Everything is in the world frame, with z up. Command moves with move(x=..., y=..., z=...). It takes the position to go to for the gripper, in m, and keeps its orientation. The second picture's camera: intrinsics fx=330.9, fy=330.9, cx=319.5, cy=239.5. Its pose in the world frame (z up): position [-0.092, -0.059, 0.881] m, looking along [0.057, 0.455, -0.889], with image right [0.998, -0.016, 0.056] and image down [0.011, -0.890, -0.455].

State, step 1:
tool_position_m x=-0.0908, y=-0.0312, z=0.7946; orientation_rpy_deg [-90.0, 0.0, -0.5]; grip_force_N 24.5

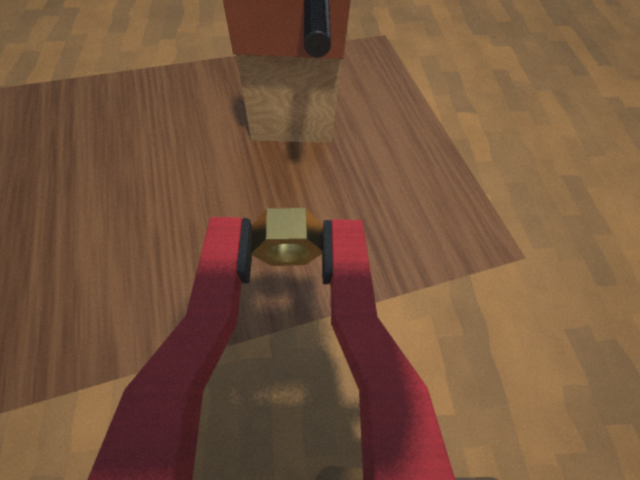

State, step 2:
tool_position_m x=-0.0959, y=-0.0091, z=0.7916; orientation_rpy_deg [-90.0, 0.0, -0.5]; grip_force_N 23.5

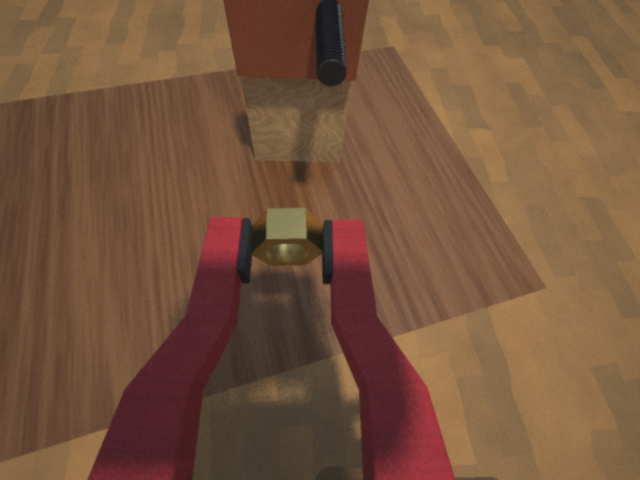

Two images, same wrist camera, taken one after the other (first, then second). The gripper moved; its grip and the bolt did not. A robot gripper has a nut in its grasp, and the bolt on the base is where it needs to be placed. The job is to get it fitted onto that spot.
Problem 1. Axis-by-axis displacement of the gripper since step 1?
x=-0.0051, y=0.0221, z=-0.0030
